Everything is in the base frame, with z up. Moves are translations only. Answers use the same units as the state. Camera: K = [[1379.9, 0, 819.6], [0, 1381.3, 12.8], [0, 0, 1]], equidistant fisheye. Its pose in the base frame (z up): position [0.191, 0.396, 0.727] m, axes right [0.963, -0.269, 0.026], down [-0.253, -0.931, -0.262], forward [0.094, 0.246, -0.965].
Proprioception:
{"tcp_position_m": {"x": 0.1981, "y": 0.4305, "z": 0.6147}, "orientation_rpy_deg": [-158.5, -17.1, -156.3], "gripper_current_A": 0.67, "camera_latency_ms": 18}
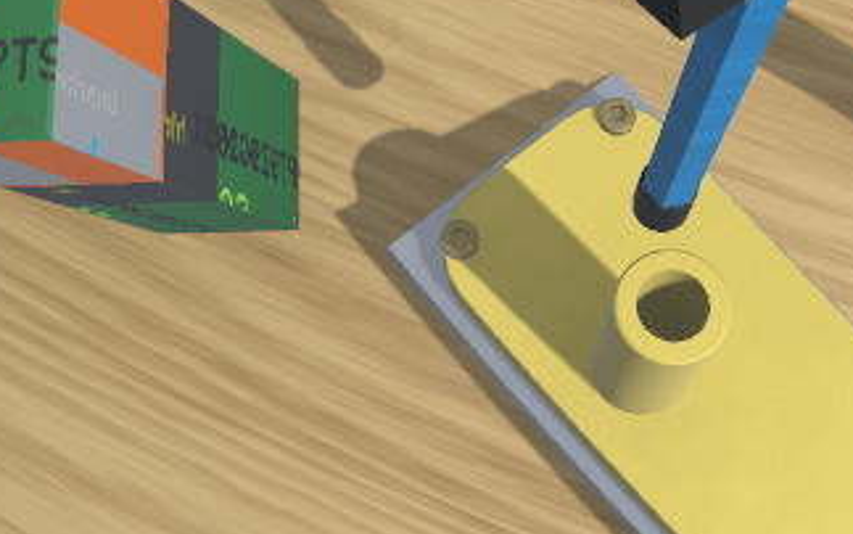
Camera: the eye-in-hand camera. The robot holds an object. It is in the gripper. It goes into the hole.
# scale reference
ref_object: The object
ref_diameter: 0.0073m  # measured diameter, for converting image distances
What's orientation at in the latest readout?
[-158.5, -17.1, -156.3]
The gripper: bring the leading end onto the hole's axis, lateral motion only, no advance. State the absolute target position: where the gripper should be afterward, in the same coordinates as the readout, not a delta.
{"x": 0.1985, "y": 0.4197, "z": 0.6161}
